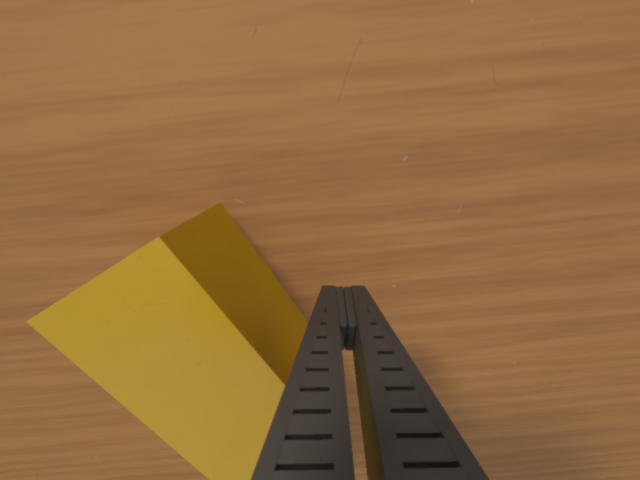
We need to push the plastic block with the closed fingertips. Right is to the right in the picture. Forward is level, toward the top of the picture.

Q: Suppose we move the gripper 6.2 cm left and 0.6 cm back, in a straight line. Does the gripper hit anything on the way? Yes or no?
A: Yes

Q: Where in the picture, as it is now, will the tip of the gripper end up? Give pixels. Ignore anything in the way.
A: (156, 317)

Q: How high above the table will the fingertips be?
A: 4.1 cm

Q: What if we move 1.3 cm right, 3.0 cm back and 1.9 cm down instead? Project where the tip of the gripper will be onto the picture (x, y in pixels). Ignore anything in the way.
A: (364, 334)

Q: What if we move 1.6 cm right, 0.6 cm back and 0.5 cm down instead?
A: (383, 306)
